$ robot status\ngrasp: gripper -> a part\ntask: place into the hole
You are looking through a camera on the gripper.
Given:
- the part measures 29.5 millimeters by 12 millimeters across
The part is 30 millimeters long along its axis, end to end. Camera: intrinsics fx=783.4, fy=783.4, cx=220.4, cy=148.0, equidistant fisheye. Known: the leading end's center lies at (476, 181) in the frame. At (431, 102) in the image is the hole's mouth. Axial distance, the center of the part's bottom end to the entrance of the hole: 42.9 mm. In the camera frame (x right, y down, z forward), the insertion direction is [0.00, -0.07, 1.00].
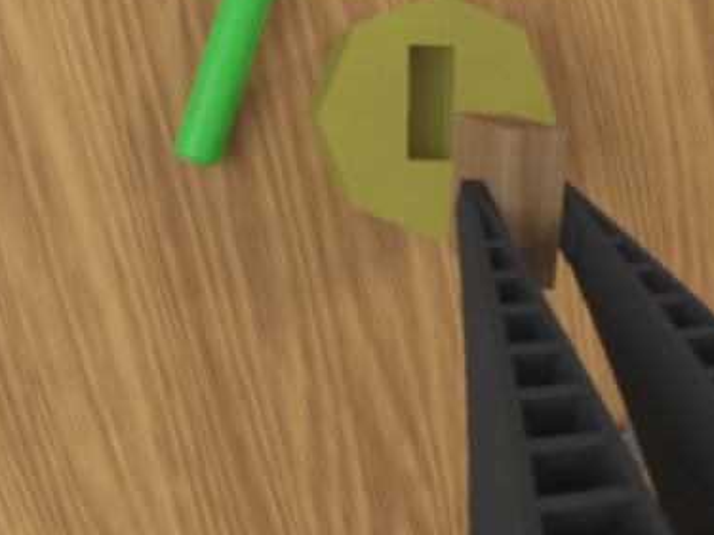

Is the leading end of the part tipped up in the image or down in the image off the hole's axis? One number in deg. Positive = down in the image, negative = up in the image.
-4
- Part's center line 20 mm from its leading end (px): (511, 200)
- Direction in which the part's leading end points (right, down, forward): [-0.02, -0.14, 0.99]
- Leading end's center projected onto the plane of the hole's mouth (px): (425, 164)
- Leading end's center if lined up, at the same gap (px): (484, 105)
